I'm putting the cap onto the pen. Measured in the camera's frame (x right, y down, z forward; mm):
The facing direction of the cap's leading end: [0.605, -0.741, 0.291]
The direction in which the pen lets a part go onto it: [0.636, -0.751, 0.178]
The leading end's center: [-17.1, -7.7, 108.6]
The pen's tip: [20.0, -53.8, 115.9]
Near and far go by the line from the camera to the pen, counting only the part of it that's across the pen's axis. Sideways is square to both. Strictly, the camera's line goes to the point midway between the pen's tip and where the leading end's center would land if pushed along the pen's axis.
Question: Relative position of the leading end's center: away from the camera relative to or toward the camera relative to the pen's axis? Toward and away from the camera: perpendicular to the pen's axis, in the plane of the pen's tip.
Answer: away
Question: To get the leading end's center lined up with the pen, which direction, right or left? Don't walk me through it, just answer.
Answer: left
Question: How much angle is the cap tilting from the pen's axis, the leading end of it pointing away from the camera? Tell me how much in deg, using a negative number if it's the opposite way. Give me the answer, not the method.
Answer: 7
